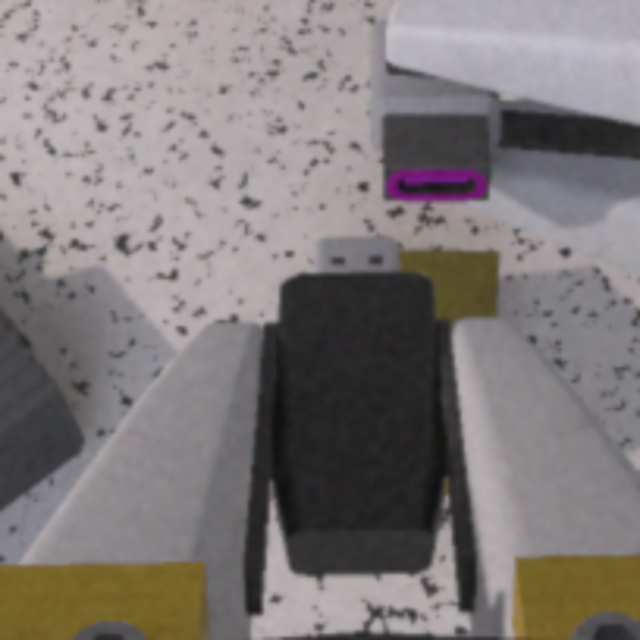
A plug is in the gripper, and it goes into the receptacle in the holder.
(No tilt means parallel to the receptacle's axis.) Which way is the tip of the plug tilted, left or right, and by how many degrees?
Left, 2 degrees
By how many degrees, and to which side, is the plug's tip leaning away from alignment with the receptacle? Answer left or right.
2 degrees, left
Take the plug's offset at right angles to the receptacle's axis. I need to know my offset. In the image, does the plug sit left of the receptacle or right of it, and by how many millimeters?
Left of it, 8.2 mm
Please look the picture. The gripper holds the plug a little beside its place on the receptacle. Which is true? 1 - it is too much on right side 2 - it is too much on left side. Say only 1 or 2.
2
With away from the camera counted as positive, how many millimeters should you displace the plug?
3.6 mm
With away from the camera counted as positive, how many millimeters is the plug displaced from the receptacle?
-3.6 mm
